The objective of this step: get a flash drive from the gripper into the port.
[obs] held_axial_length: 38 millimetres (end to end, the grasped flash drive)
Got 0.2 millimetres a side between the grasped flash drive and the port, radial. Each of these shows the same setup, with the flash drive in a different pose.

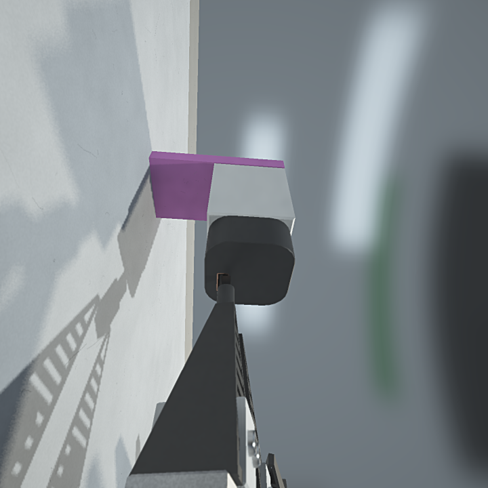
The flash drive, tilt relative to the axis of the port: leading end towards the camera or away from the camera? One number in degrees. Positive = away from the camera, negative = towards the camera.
16
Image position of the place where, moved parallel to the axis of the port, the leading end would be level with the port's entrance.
[226, 283]
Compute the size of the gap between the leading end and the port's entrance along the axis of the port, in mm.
1.8

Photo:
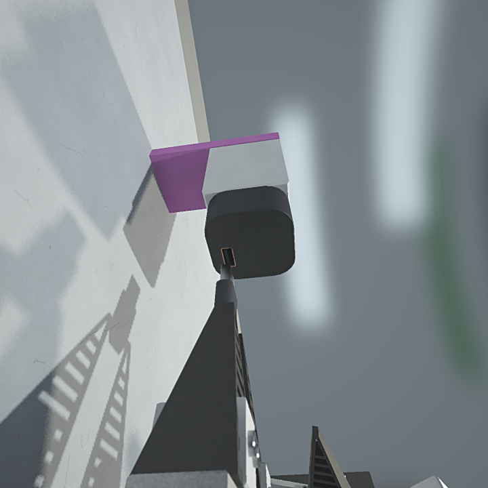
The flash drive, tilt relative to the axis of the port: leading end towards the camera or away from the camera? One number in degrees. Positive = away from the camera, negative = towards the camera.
0
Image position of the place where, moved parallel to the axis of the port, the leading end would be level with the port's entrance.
[228, 257]
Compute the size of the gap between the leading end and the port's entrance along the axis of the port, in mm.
10.8

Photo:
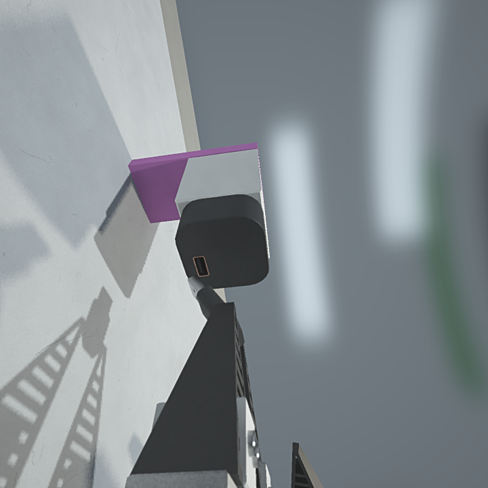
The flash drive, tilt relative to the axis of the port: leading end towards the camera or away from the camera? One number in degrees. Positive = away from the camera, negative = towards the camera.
11
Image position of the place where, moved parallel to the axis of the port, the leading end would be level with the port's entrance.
[196, 267]
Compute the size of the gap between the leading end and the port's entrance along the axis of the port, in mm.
12.2

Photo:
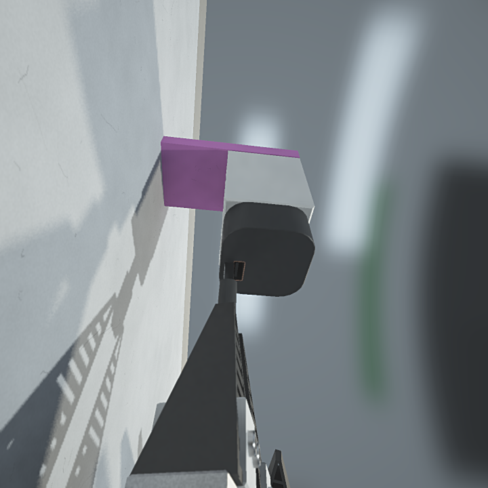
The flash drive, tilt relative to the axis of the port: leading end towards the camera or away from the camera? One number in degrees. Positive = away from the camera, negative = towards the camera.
-2
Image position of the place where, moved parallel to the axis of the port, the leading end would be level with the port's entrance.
[228, 270]
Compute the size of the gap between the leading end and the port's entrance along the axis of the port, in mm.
0.4

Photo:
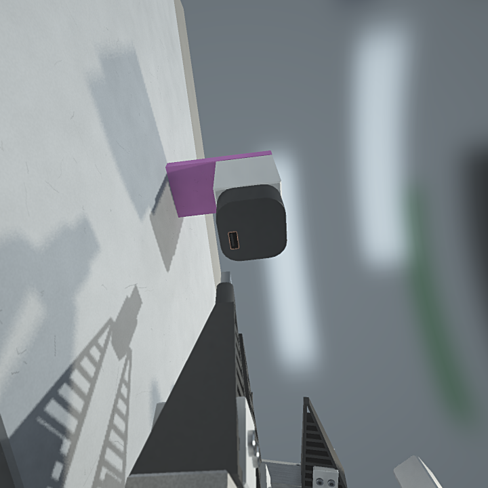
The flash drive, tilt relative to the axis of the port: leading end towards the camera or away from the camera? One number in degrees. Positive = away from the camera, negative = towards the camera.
4
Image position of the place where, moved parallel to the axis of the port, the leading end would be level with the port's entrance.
[227, 230]
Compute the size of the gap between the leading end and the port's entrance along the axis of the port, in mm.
48.5

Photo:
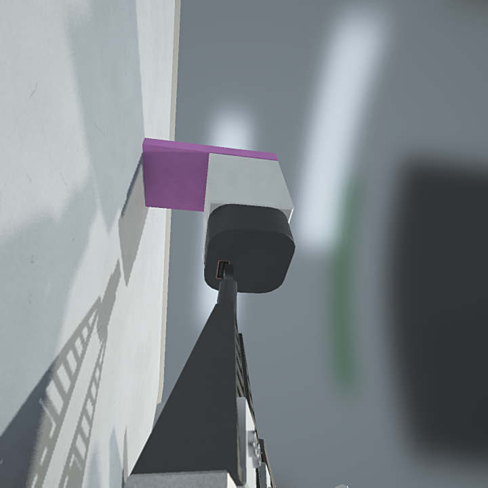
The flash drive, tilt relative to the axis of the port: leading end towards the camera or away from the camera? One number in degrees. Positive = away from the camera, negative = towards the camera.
1
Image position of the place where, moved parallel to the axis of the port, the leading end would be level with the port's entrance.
[227, 264]
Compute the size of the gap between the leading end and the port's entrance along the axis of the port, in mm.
5.9
